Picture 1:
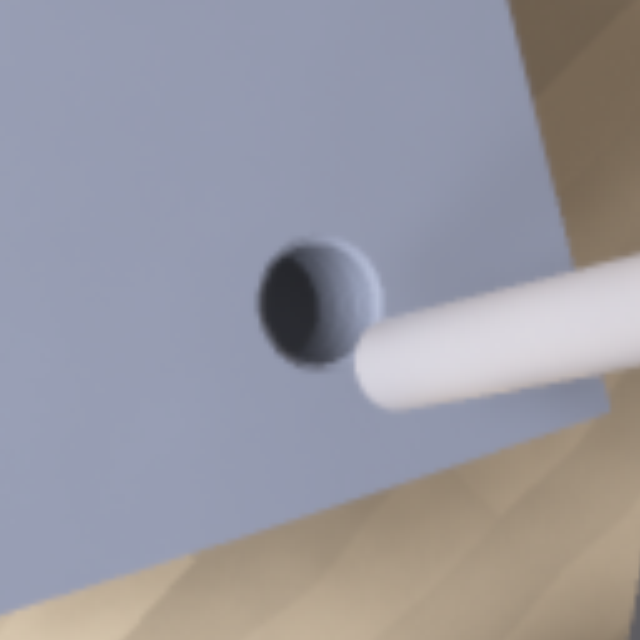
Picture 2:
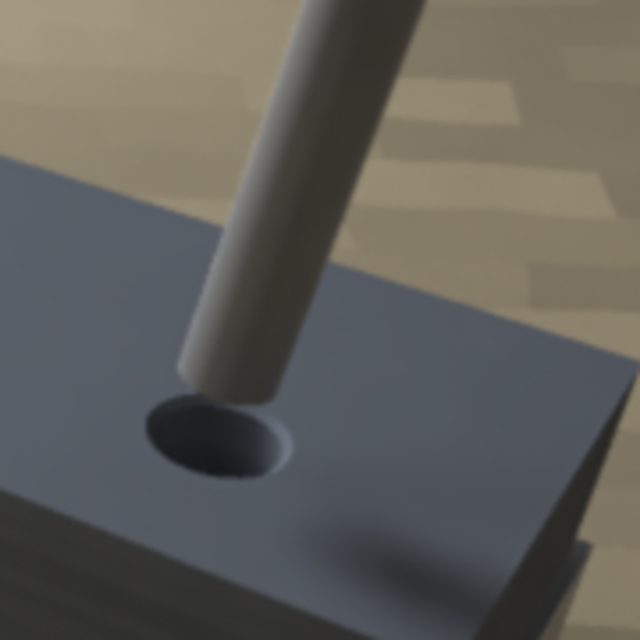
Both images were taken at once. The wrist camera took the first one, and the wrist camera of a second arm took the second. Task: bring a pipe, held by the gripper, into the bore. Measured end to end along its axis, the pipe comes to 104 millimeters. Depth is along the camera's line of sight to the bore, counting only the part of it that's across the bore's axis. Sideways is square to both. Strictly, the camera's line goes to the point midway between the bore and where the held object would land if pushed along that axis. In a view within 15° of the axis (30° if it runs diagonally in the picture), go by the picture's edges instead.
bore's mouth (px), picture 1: (321, 303)
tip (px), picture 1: (396, 364)
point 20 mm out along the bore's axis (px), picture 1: (427, 297)
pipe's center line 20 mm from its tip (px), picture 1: (527, 335)
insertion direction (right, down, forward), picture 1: [-0.57, 0.15, 0.81]
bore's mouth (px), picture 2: (218, 435)
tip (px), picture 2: (228, 377)
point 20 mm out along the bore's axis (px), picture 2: (273, 205)
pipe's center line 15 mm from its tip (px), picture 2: (294, 193)
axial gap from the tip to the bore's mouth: 8.8 mm
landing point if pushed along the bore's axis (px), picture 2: (204, 475)
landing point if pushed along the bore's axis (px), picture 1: (351, 364)
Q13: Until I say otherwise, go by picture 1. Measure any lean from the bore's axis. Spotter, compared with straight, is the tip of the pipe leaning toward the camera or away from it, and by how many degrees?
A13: Toward the camera, 3°
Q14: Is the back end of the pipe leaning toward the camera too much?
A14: No
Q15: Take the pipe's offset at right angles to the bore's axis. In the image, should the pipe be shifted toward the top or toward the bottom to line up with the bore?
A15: Toward the top
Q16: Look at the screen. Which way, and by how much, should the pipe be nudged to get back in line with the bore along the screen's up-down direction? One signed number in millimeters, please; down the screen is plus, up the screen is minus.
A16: -4.9 mm
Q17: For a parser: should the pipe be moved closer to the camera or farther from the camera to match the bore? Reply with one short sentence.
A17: It should be moved closer to the camera.
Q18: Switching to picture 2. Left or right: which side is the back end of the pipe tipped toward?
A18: Right
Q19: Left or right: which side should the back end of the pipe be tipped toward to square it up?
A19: Left
